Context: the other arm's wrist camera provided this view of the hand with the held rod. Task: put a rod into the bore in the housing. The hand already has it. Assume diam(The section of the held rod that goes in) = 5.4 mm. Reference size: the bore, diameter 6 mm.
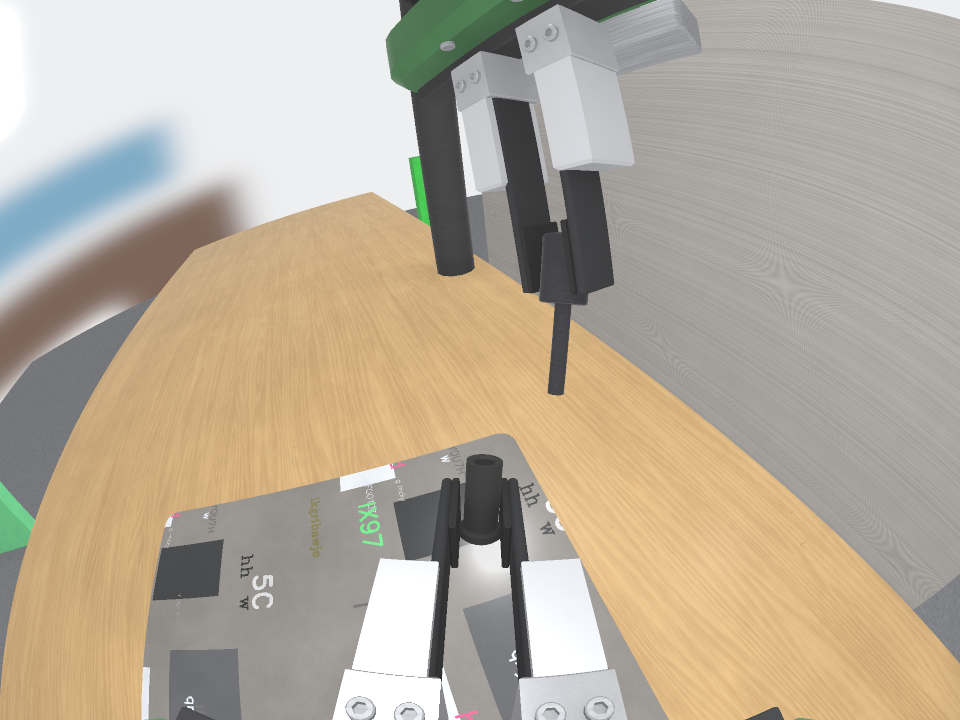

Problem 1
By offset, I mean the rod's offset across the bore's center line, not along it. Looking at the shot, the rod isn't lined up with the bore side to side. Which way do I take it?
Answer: Left
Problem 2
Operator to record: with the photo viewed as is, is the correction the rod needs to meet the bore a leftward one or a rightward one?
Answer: Leftward
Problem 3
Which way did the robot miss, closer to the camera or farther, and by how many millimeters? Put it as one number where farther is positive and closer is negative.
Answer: +22.6 mm
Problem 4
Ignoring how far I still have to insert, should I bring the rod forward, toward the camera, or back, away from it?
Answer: I should bring it forward.
